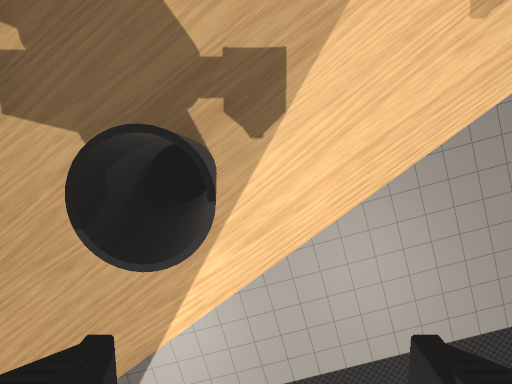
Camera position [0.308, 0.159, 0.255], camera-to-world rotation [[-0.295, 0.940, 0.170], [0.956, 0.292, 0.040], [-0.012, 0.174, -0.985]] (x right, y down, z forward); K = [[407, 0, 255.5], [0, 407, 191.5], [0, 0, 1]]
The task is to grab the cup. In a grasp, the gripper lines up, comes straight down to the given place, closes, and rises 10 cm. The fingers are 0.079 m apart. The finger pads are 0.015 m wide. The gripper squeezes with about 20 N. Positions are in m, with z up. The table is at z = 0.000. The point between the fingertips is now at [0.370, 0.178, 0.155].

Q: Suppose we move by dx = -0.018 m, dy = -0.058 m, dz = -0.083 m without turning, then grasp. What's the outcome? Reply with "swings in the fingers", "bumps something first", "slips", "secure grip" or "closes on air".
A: secure grip

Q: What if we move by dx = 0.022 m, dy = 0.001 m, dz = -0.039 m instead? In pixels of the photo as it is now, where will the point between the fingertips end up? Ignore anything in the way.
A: [245, 353]

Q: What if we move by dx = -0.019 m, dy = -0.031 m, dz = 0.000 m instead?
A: [170, 266]

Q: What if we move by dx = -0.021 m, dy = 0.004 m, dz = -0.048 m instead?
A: [287, 244]

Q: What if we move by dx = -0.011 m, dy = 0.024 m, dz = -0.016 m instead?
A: [345, 323]

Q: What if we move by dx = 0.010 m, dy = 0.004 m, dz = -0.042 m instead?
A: [262, 324]

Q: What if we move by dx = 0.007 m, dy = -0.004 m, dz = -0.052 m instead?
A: [248, 299]

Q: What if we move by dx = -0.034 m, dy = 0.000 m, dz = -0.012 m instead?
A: [297, 234]
